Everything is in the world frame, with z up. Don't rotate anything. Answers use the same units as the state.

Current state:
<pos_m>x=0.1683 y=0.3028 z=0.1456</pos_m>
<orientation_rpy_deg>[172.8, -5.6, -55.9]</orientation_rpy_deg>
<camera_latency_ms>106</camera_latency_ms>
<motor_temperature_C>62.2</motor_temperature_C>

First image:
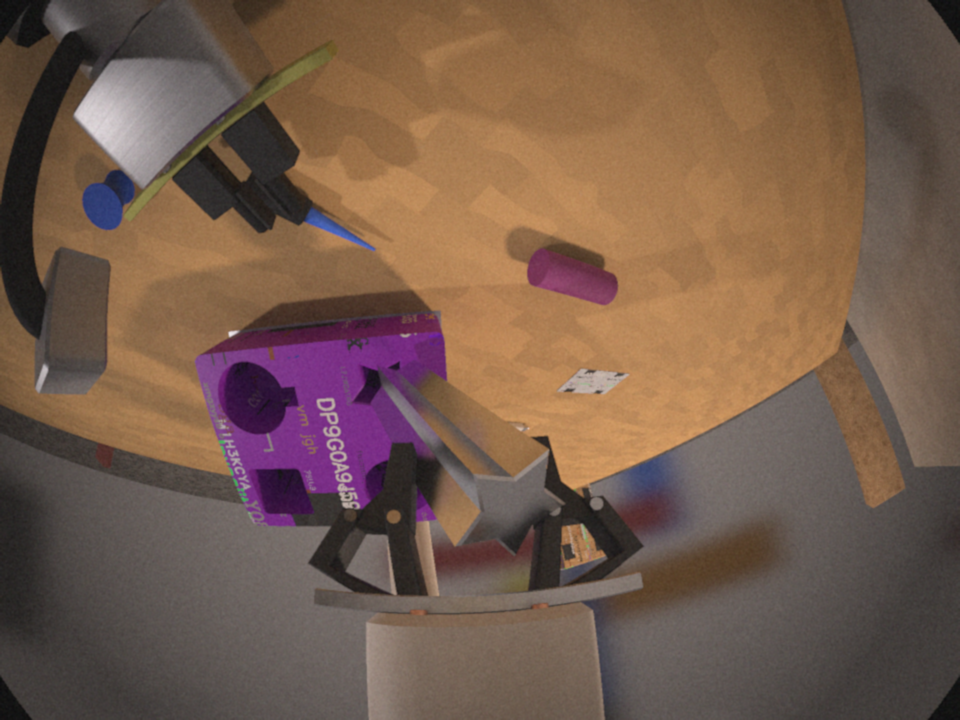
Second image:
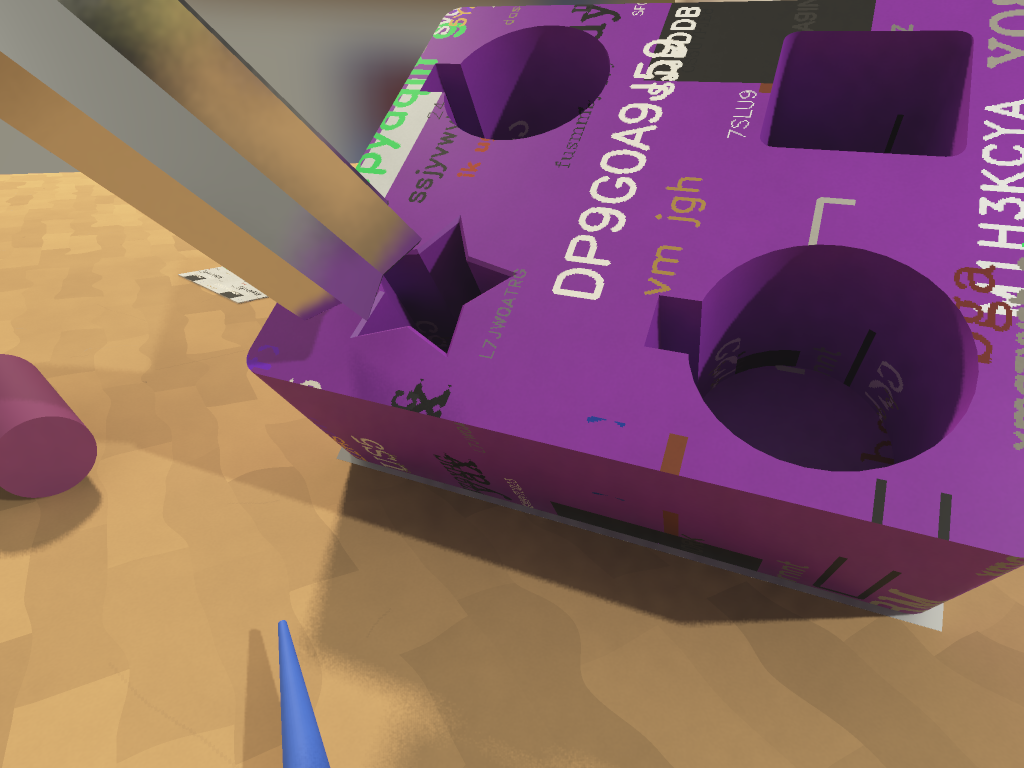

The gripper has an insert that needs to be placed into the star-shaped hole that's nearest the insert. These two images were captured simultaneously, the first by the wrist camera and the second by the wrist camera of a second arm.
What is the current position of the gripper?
x=0.1683 y=0.3028 z=0.1456
